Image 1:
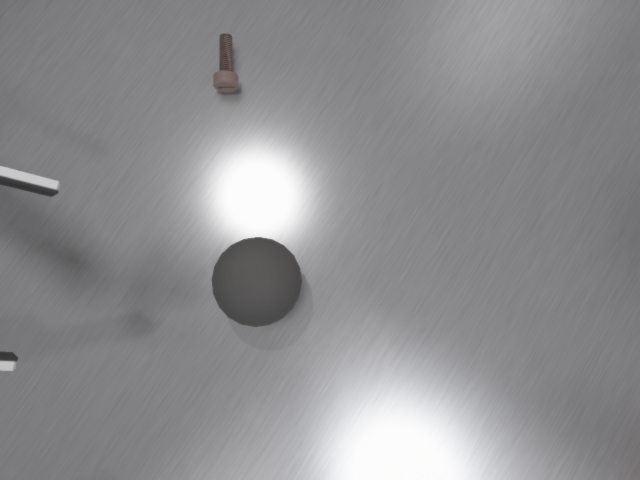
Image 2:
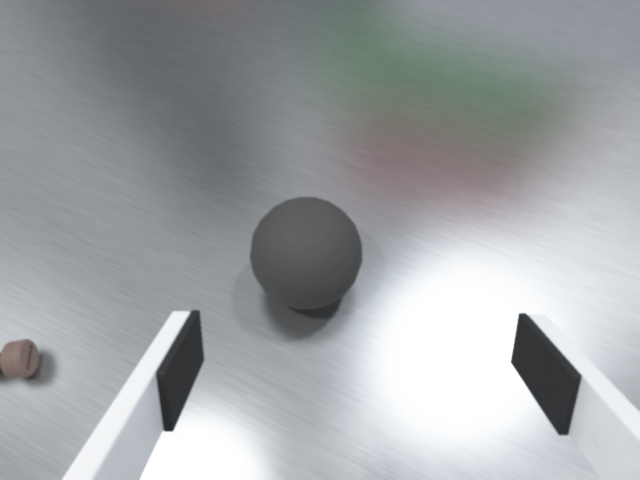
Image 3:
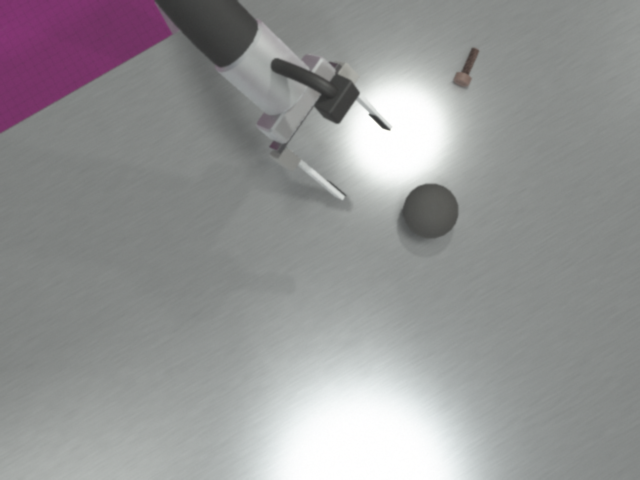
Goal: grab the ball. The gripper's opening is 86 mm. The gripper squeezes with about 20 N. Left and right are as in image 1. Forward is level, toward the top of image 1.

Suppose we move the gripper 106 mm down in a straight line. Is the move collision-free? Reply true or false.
true
